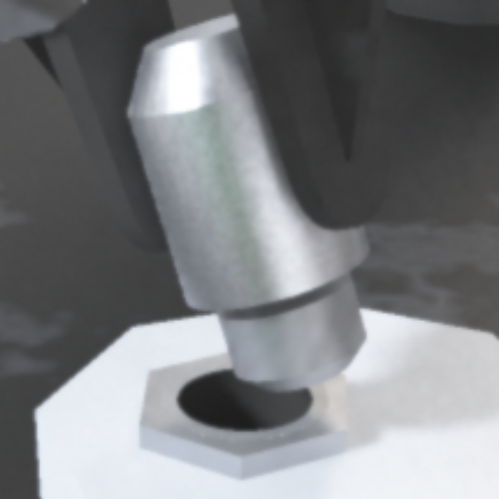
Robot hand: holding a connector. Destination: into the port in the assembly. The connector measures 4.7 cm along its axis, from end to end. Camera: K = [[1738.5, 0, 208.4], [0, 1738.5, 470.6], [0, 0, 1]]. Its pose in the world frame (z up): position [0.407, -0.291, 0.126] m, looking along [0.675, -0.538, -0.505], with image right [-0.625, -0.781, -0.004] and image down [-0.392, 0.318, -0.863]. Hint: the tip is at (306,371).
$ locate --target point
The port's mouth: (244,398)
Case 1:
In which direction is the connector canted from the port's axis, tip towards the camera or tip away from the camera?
Towards

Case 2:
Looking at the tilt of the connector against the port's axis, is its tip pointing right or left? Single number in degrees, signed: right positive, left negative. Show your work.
Tip at (306,371)
30 mm back along its center line: (243,157)
If it were straight, that would be at (311,157)
The difference has a component of 68.3 px left
At about 7.91 px/mm, that's 68.3 / 7.91 = 8.6 mm
Its back end leans asin(8.6 / 30) = 17° that way, so its tip points right
Answer: 17

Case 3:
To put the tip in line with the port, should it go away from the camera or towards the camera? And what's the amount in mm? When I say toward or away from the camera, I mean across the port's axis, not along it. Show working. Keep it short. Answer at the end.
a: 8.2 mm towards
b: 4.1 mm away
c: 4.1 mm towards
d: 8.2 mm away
Tip at (306,371), port at (244,398)
Gap along the axis ≈ 6.4 mm
Pushed straight in, it lands at (304,414)
Its miss has a component of 14.2 px towards the camera
Scale that way ≈ 3.45 px/mm
Offset = 14.2 / 3.45 = 4.1 mm
Answer: b

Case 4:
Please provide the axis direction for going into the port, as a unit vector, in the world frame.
[0.00, 0.00, -1.00]

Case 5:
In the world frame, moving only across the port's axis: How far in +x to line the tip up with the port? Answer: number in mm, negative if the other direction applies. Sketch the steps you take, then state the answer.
Move right ≈ -8.2 mm, along [-0.66, -0.75, 0.00]
Move away from the camera ≈ 4.1 mm, along [0.75, -0.66, 0.00]
x: -8.2 × -0.66 + 4.1 × 0.75 = 8.5 mm
Answer: 8.5

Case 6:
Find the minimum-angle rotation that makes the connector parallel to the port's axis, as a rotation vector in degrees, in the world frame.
[7, -17, 0]

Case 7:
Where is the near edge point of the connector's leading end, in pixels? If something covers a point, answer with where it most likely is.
(304,387)

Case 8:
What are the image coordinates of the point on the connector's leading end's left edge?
(260,384)

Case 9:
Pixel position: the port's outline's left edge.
(176,397)

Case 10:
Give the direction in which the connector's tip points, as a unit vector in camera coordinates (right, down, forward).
[0.29, 0.89, 0.34]
